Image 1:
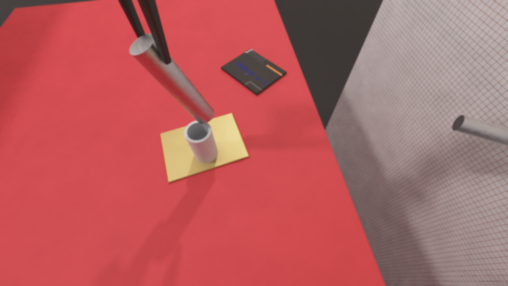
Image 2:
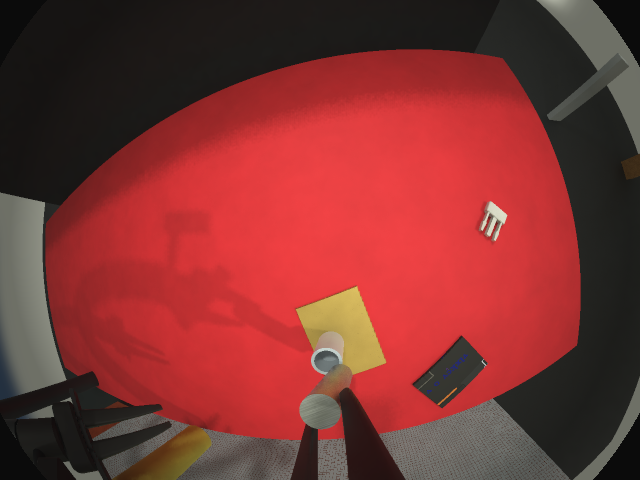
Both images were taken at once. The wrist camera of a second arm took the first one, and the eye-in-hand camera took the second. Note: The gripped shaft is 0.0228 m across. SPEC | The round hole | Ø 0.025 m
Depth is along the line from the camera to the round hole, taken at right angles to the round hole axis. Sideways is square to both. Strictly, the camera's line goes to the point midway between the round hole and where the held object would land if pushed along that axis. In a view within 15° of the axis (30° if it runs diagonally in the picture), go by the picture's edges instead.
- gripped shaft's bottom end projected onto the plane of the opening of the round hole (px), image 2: (340, 369)
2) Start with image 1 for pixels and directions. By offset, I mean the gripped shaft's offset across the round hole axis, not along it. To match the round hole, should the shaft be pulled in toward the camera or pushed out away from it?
Pulled in
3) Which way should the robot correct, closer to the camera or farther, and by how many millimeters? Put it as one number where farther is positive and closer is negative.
-9.3 mm
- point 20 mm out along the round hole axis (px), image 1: (193, 120)
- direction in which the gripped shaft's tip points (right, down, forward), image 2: [0.20, 0.36, 0.91]
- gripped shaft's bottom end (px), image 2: (340, 375)
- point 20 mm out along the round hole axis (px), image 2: (324, 370)
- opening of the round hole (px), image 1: (197, 131)
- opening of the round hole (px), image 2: (326, 361)
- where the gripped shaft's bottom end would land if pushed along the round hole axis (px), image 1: (207, 121)
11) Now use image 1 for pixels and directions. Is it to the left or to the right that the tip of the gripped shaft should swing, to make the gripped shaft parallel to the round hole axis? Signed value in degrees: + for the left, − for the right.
17
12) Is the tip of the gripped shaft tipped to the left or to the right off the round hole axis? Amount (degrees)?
right, 17°
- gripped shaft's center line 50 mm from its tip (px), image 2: (332, 389)
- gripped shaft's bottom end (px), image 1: (205, 115)
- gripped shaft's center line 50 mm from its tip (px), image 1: (179, 86)
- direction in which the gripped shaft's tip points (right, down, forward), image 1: [0.31, 0.44, 0.84]
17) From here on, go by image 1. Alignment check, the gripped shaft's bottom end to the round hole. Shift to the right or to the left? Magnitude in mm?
left, 14.2 mm
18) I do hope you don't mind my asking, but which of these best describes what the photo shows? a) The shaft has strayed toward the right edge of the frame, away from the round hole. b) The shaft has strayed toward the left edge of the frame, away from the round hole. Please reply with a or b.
a
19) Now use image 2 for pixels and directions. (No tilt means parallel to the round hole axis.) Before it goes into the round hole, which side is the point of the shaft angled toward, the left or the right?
It's angled toward the right.
